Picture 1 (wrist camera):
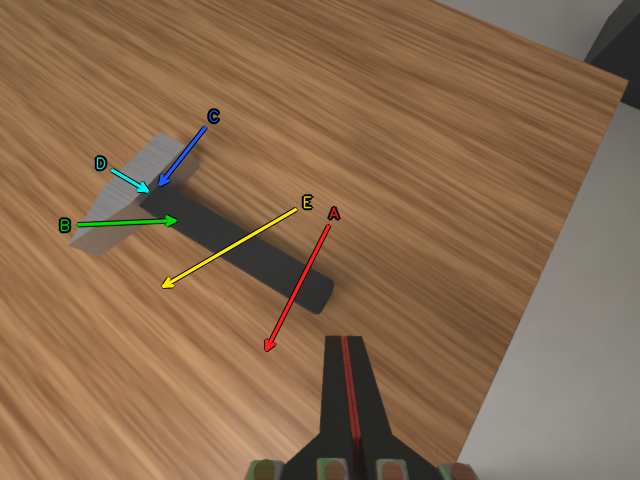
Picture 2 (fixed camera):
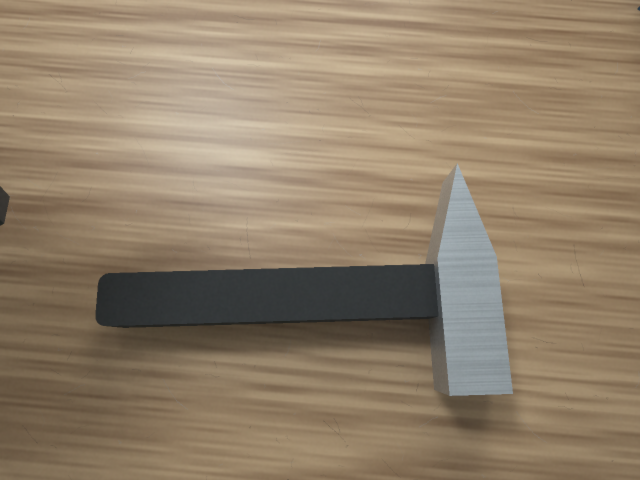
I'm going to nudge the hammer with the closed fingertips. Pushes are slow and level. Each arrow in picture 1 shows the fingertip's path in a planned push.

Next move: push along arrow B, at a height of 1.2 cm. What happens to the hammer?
It slides, and turns counterclockwise by about 60° (seen from above).
